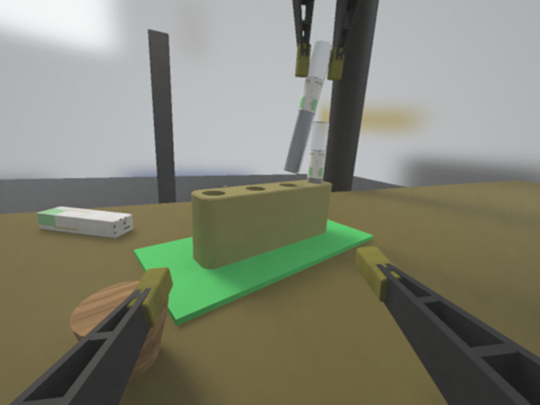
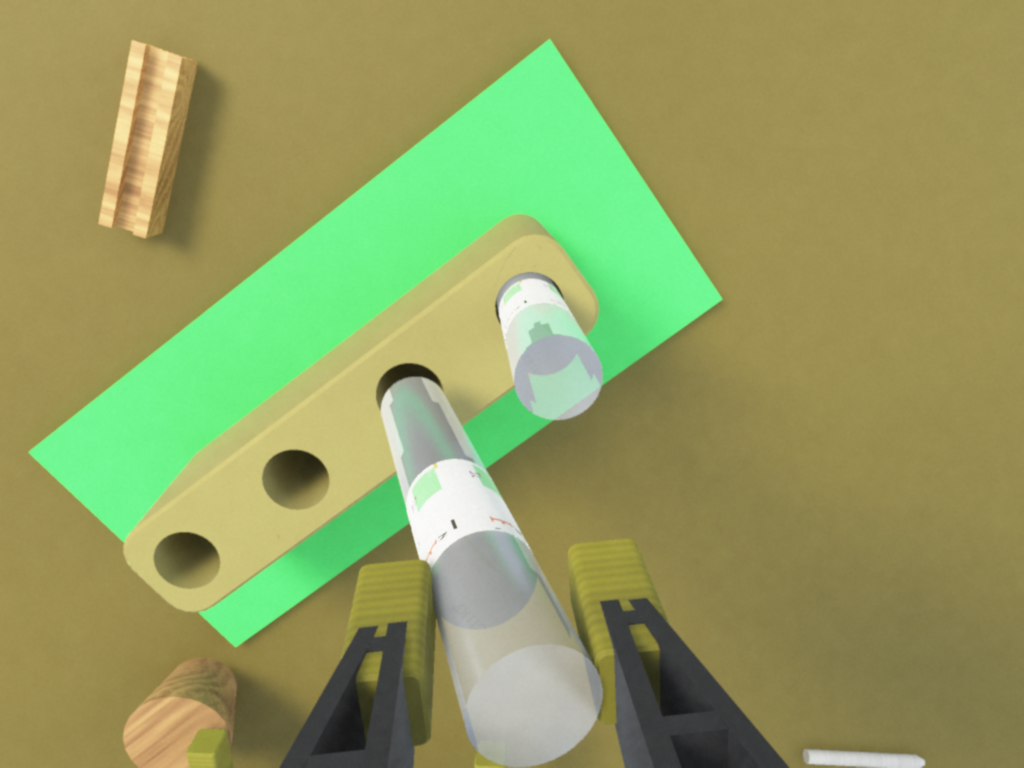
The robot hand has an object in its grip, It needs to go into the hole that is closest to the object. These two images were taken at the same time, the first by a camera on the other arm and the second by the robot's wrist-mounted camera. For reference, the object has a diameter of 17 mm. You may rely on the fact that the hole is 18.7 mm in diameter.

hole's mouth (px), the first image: (288, 185)
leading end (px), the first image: (290, 171)
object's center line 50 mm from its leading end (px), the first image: (304, 120)
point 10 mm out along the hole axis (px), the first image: (289, 175)
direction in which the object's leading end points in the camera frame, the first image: [-0.24, 0.95, 0.22]
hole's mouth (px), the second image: (410, 395)
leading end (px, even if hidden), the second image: (413, 407)
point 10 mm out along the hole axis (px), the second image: (407, 407)
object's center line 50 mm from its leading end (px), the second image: (445, 484)
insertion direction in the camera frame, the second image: [-0.07, -0.30, 0.95]
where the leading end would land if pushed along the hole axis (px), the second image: (416, 391)
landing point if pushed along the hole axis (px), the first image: (289, 184)
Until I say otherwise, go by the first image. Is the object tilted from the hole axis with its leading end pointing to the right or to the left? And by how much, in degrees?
left, 10°
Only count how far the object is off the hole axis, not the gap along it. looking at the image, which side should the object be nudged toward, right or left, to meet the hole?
left
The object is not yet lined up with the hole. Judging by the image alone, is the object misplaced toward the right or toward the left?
Toward the right
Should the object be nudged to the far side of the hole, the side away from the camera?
No
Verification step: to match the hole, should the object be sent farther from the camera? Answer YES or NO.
NO
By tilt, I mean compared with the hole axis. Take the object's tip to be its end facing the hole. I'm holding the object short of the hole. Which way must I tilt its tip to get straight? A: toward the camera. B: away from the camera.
B
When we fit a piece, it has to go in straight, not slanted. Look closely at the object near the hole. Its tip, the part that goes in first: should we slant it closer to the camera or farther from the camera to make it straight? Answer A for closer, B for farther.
B
